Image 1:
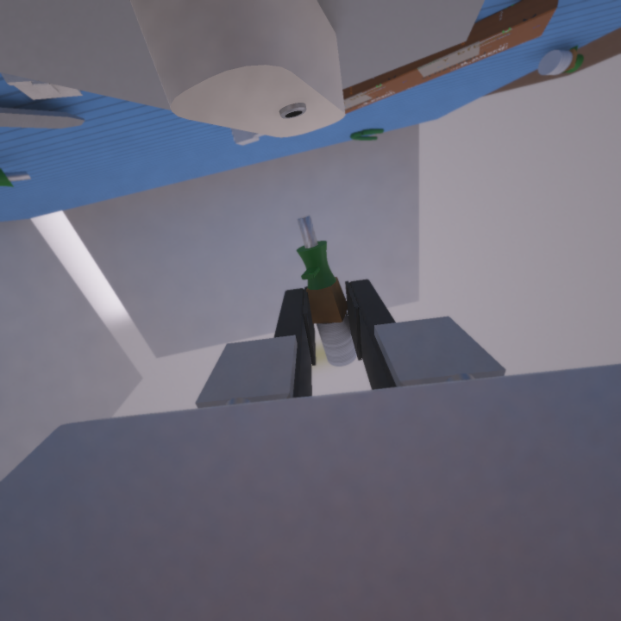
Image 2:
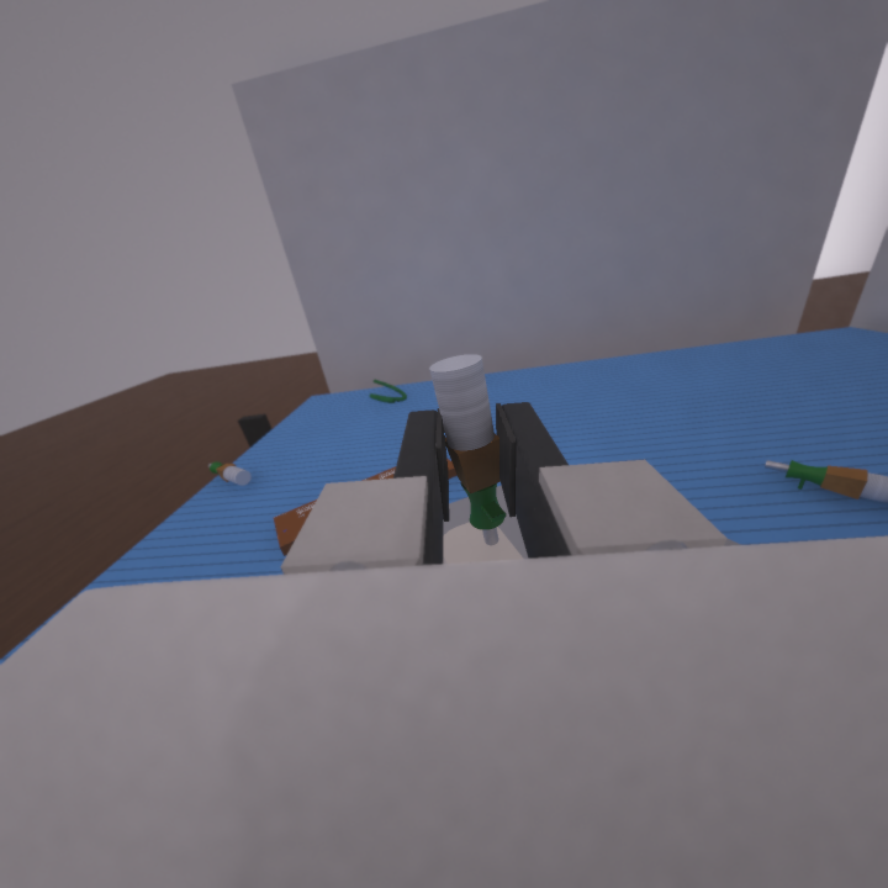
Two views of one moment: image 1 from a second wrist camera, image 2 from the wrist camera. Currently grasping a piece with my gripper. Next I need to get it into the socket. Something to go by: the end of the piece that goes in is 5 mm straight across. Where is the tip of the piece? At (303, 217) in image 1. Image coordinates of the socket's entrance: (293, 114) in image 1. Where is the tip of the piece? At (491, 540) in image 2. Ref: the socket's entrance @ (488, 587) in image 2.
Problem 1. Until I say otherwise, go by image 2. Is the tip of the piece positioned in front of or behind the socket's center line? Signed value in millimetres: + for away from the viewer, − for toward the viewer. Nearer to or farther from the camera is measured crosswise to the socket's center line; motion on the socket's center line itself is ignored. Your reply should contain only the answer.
-4.9
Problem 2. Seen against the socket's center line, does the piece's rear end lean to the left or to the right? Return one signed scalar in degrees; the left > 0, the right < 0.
+4
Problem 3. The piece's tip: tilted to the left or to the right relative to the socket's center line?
right
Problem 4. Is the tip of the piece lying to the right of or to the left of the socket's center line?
right
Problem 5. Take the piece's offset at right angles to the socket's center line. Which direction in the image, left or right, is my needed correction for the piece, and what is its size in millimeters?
Left, 3.5 mm
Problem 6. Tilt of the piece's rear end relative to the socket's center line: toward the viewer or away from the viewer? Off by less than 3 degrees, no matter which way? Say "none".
none
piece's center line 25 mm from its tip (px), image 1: (321, 281)
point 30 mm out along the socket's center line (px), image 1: (313, 214)
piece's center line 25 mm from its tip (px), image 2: (479, 481)
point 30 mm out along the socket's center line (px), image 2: (480, 530)
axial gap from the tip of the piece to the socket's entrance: 29.6 mm
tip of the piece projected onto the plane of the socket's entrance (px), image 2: (498, 597)
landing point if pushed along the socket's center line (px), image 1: (281, 112)
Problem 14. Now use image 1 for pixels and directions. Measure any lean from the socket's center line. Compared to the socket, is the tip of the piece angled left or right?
Left.
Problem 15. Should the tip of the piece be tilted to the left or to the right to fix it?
The tip should be tilted to the right.
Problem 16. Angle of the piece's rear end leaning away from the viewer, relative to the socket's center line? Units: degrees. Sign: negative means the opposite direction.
0
